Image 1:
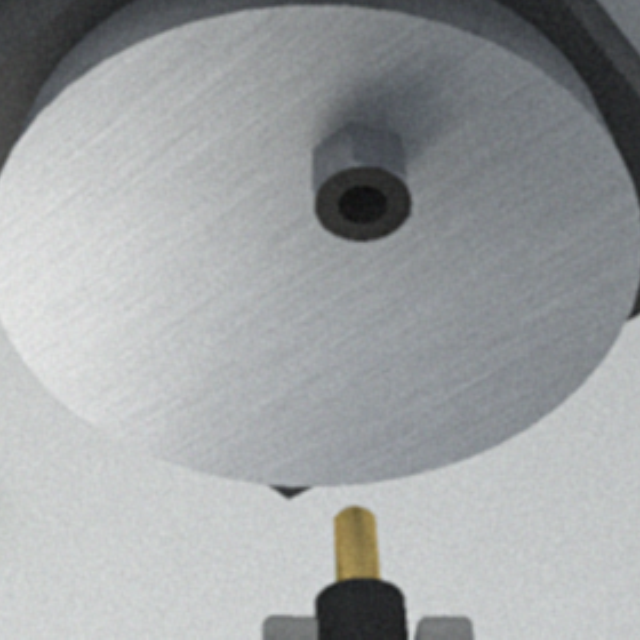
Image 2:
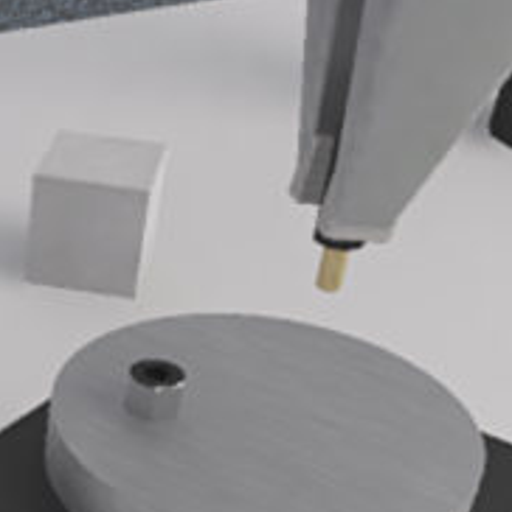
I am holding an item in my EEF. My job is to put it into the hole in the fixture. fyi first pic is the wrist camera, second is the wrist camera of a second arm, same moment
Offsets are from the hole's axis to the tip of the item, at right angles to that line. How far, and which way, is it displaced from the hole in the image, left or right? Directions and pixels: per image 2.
31.8 mm right
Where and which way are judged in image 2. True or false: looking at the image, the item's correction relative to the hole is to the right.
False
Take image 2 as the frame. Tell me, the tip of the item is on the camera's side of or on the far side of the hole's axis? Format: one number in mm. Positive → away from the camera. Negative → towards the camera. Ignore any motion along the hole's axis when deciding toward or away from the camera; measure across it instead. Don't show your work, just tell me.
13.2
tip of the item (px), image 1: (354, 514)
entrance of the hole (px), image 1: (362, 204)
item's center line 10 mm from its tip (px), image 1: (359, 593)
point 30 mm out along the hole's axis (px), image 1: (378, 406)
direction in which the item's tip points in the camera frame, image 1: [-0.02, -0.54, 0.84]
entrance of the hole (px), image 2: (157, 373)
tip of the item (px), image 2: (327, 288)
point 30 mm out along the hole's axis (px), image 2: (177, 247)
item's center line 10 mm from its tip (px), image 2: (337, 244)
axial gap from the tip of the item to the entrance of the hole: 19.5 mm
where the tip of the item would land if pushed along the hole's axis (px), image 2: (308, 367)
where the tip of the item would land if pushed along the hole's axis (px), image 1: (348, 388)
